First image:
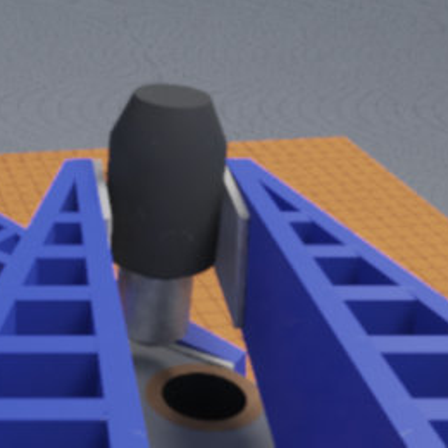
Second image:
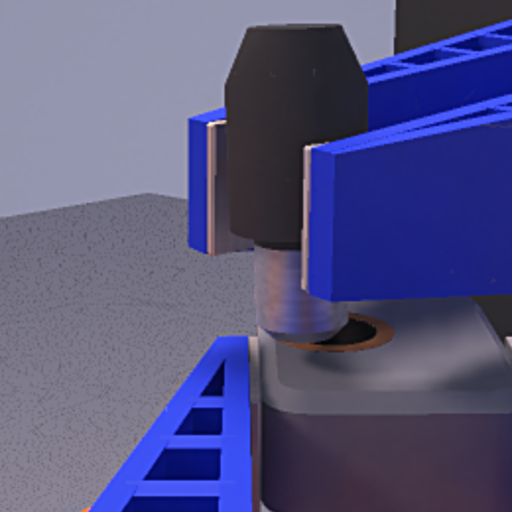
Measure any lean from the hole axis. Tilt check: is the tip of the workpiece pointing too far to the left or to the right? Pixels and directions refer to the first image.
left
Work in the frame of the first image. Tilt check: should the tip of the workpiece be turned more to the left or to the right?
right
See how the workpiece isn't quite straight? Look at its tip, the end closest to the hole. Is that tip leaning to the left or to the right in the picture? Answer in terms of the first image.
Left
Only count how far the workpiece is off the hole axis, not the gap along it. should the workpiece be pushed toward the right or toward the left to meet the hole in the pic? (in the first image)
toward the right
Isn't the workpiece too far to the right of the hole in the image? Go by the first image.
No
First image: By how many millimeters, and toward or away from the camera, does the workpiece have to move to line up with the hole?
9.9 mm toward the camera.
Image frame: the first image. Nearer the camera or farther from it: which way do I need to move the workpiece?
Nearer the camera.
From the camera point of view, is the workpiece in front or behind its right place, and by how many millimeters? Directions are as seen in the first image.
Behind, 9.9 mm
